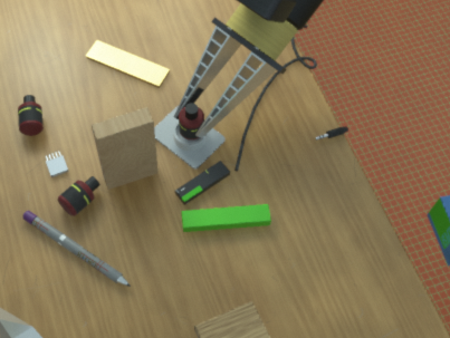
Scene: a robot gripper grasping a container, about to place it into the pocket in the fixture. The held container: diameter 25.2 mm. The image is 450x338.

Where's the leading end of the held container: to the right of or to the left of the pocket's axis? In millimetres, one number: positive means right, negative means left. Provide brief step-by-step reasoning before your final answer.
Lower end at (191, 130), pocket at (190, 130)
Gap along the axis ≈ 1.9 mm
Pushed straight in, it lands at (191, 131)
Its miss has a component of 1.4 px right
Scale that way ≈ 0.98 px/mm
Offset = 1.4 / 0.98 = 1.4 mm
Answer: +1.4
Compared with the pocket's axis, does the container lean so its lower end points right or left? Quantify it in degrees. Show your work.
Lower end at (191, 130)
30 mm back along its center line: (191, 114)
If it were straight, that would be at (191, 114)
The difference has a component of 0.0 px right
At about 1.02 px/mm, that's 0.0 / 1.02 = 0.0 mm
Its tail end leans asin(0.0 / 30) = 0° that way
Answer: 0 degrees
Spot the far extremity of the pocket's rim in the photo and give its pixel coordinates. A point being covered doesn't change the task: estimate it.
(190, 118)
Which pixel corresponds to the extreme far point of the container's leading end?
(191, 121)
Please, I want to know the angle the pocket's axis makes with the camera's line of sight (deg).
32
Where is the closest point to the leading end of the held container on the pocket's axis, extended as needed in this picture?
(190, 129)
